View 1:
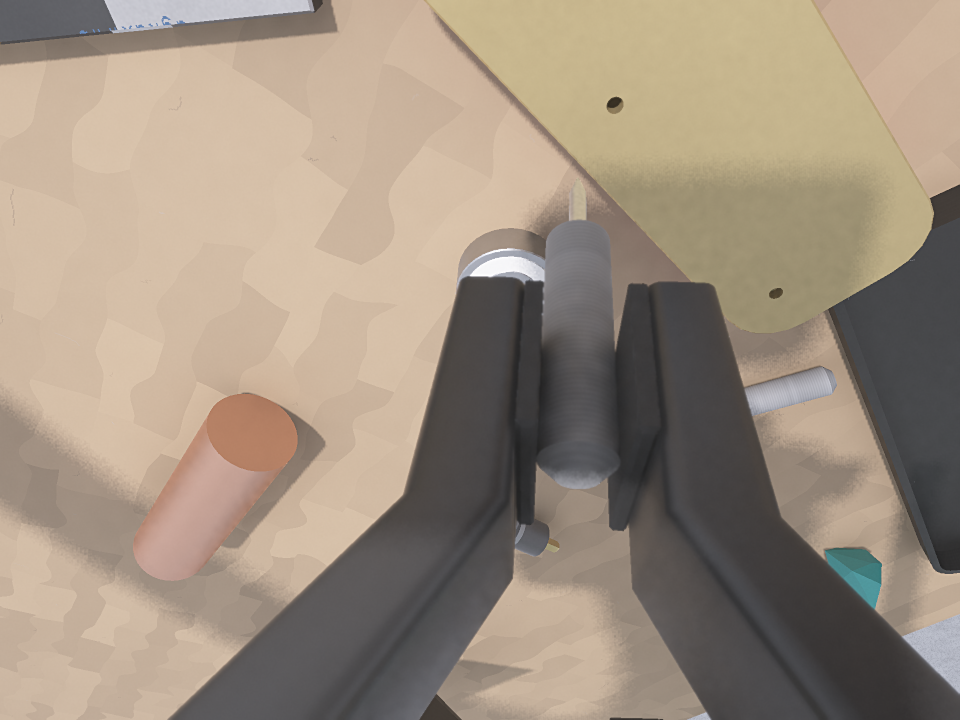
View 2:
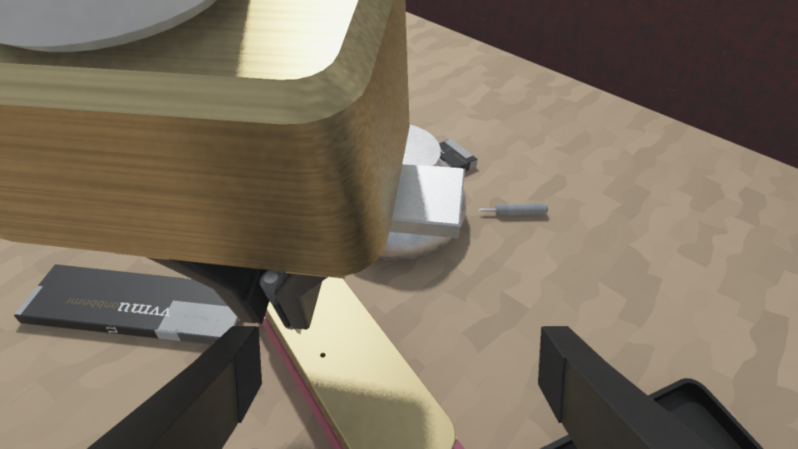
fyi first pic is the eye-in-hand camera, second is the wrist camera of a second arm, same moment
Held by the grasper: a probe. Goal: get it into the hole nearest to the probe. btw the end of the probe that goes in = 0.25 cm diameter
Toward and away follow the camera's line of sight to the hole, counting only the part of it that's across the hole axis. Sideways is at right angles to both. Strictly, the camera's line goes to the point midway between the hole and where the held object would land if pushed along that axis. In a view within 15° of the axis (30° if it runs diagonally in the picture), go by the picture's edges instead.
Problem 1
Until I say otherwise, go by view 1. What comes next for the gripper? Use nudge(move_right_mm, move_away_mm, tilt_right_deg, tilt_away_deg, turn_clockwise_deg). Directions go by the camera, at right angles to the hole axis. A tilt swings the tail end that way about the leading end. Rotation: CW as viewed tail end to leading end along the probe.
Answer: nudge(8.7, -0.5, 7, -9, 0)
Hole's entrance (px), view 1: (615, 105)
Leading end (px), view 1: (577, 178)
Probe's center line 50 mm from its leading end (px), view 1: (577, 471)
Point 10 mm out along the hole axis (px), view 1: (623, 128)
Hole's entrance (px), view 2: (322, 355)
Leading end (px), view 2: (300, 334)
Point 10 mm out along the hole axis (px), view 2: (321, 343)
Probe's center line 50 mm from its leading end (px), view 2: (271, 278)
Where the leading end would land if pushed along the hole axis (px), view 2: (304, 358)
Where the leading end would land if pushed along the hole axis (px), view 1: (567, 125)
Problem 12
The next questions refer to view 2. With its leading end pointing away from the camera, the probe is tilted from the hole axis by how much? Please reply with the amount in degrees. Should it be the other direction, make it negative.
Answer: 8
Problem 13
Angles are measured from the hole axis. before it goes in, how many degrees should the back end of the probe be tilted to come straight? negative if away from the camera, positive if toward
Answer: -8°
